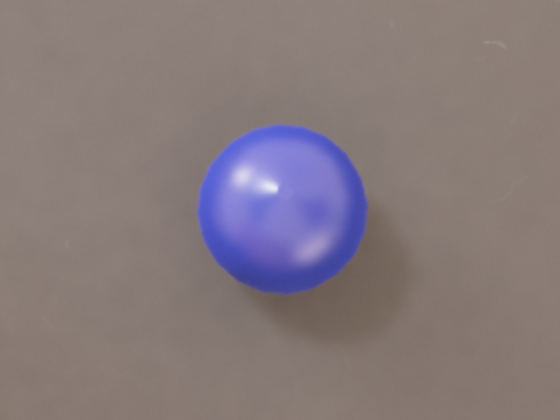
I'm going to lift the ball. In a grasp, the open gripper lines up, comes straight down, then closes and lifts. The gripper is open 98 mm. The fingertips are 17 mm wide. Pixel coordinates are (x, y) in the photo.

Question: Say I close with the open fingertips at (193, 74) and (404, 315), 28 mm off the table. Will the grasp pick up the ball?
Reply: Yes
